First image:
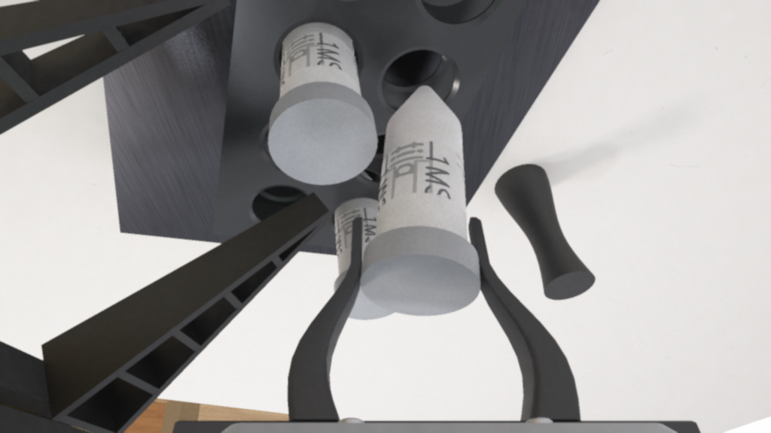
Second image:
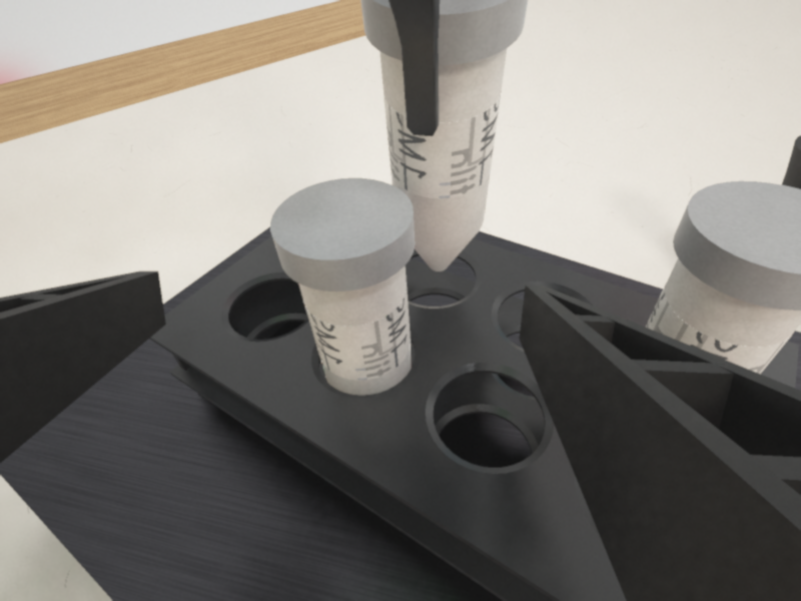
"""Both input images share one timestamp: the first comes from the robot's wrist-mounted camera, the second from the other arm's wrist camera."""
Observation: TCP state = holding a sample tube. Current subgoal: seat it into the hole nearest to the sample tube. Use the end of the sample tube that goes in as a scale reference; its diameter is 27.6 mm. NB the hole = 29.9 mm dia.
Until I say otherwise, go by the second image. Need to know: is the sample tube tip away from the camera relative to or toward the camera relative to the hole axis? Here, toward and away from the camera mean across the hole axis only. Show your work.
The second image: tip at (438, 263), hole at (434, 274)
The first image: tip at (424, 92), hole at (418, 85)
Let g be the gap along the axis, d the offset away from the second image's camera, and s the offset to the right in the second image
s ≈ 1.5 mm
In the second image it looks 3.9 mm out along the axis: 0.75 g + 0.66 d = 3.9
In the first image it looks 1.4 mm across the axis (right is positive): 0.99 d - 0.12 s = 1.4
Solving: g = 3.8 mm, d = 1.6 mm
Final answer: Away
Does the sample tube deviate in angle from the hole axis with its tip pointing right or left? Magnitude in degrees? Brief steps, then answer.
Tip at (438, 263)
50 mm back along its center line: (440, 146)
If it were straight, that would be at (438, 126)
The difference has a component of 2.4 px right
At about 3.69 px/mm, that's 2.4 / 3.69 = 0.7 mm
Its rear end leans asin(0.7 / 50) = 1° that way, so its tip points left
Final answer: Left, 1°
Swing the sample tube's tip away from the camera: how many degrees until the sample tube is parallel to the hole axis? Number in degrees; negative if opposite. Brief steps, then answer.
If it were straight, the sample tube would be seen about 50° from end-on
It's seen about 38° from end-on
Its rear end leans 50 - 38 = 12° toward the camera, so its tip points away from the camera
Final answer: -12
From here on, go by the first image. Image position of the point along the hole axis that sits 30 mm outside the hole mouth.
(433, 130)
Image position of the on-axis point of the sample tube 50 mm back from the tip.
(422, 182)
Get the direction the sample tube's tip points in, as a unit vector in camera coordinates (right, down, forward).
[0.09, -0.77, 0.64]
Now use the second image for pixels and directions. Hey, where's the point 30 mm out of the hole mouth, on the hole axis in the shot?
(433, 202)
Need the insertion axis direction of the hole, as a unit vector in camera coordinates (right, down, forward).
[0.06, 0.71, 0.70]
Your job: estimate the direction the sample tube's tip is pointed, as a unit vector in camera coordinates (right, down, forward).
[0.06, 0.56, 0.83]
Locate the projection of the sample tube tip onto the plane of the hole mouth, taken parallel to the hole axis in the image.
(438, 271)
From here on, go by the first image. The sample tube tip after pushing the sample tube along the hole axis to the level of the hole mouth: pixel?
(422, 87)
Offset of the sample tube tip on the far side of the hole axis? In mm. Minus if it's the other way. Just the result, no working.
1.7
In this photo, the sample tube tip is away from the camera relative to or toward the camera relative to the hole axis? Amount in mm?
Away, 1.7 mm
